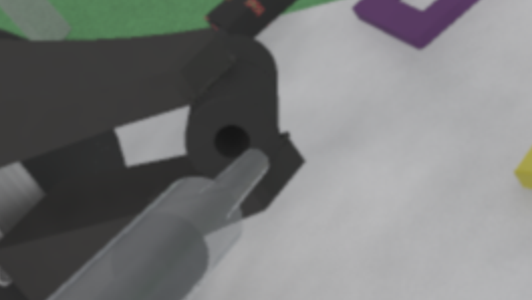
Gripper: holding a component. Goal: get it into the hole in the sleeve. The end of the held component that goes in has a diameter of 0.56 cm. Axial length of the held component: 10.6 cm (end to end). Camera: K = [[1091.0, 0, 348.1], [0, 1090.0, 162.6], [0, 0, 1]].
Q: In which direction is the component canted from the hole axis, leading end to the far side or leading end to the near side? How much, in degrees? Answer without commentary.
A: 2° to the near side
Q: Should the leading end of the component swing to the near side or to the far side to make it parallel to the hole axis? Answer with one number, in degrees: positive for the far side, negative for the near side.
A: 2
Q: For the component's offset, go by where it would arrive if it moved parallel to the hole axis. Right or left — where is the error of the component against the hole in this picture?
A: Right
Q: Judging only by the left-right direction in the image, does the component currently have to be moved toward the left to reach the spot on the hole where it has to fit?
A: Yes
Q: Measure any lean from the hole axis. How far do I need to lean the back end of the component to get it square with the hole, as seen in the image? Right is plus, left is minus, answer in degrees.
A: 20°
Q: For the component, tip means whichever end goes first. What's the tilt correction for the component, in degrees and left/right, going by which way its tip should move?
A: 20° left
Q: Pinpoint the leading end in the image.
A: x=255, y=161
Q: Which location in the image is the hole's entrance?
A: x=231, y=141
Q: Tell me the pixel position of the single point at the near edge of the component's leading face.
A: x=256, y=149
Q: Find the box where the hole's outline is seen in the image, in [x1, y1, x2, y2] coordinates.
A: [213, 124, 249, 158]
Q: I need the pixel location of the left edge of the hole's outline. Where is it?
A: x=213, y=140
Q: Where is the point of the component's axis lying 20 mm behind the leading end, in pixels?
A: x=205, y=213
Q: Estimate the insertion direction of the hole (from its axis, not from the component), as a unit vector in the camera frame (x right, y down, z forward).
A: [-0.07, -0.39, 0.92]
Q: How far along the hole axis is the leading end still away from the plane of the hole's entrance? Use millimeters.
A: 8 mm
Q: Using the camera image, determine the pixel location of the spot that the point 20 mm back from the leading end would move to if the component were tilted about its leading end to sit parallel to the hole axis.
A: x=254, y=215
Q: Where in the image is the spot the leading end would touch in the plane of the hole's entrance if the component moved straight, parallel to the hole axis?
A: x=256, y=143
